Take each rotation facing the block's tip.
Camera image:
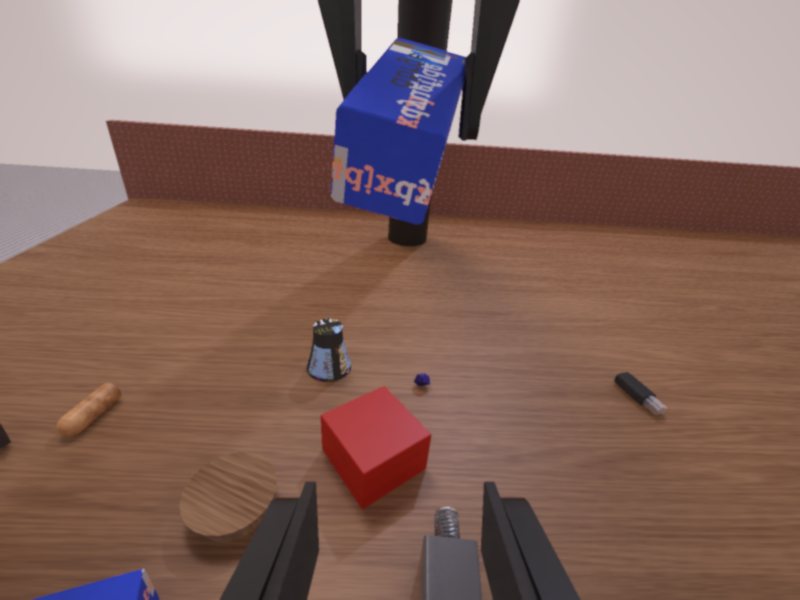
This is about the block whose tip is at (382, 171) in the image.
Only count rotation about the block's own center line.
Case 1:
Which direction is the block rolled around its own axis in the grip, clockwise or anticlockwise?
Clockwise
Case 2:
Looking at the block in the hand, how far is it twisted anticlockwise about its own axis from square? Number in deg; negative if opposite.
-10
